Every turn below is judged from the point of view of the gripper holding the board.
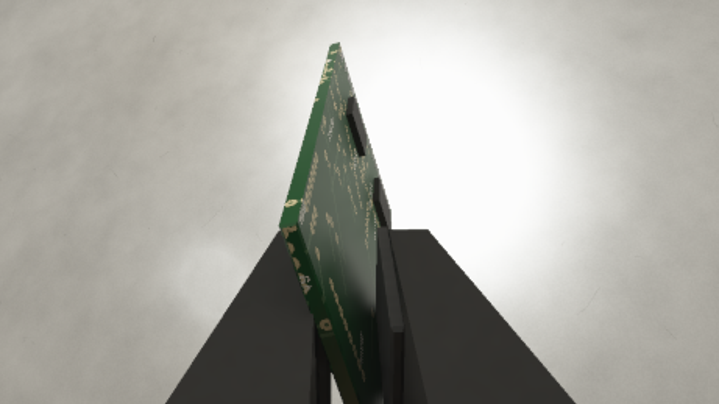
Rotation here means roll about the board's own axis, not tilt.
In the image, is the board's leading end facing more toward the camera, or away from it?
Away
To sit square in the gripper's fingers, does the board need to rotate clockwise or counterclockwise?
Clockwise
